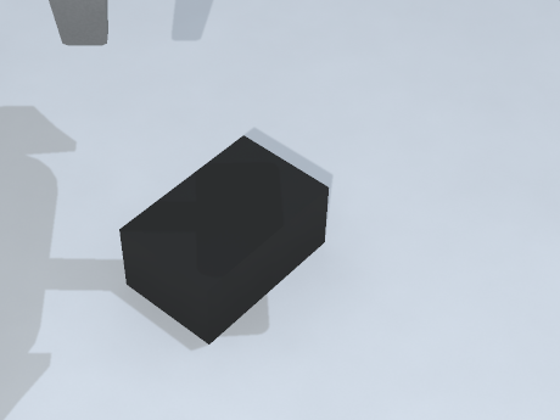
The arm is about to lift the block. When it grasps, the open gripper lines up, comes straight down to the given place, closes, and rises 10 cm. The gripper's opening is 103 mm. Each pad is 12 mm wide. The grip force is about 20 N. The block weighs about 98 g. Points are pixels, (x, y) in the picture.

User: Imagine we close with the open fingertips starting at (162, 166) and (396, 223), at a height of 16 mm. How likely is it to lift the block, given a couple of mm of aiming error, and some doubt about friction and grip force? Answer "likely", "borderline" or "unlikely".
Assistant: borderline
